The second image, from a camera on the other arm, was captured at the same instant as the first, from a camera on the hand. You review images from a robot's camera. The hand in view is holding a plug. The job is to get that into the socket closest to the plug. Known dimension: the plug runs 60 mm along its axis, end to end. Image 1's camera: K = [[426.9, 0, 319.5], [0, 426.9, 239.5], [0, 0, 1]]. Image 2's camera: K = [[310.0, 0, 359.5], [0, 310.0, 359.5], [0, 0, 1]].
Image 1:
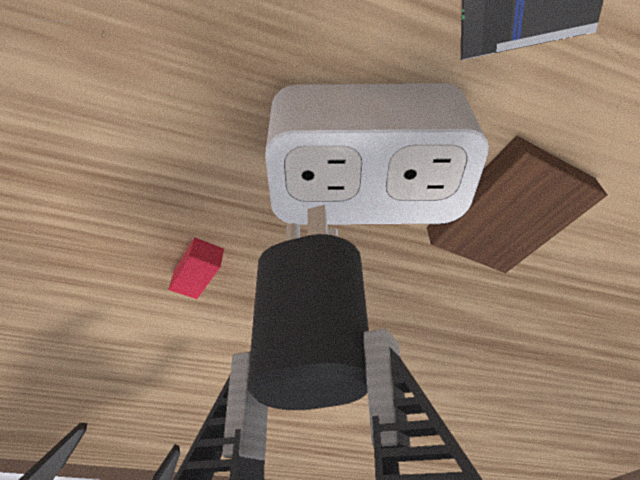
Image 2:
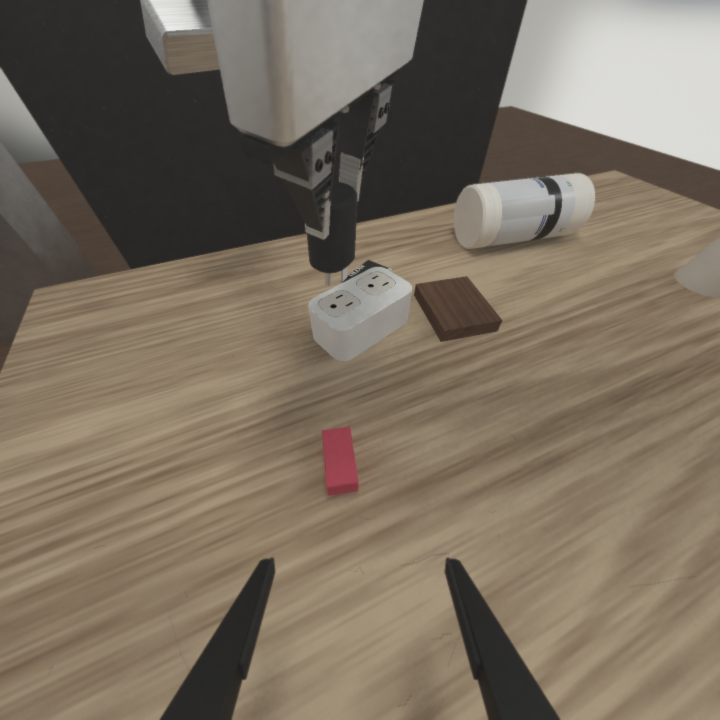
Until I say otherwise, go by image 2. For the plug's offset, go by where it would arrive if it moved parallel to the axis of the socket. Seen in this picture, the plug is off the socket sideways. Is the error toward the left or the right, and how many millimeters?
Toward the left, 3 mm
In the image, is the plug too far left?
Yes
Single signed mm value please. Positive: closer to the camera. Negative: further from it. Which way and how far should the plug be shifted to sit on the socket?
-4
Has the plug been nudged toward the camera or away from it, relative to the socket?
Toward it
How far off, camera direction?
4 mm too close to the camera.
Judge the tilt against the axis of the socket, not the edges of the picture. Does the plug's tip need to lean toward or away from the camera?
It needs to lean toward the camera.
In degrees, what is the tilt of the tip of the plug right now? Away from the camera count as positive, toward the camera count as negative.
+2.4°
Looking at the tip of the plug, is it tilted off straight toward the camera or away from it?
Away
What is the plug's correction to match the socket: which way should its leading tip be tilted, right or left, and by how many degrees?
Right, 2.8 degrees
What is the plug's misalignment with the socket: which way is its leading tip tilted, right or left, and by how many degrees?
Left, 2.8 degrees
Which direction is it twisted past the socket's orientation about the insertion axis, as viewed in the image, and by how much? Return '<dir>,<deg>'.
counterclockwise,18.8
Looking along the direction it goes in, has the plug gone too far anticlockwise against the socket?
Yes
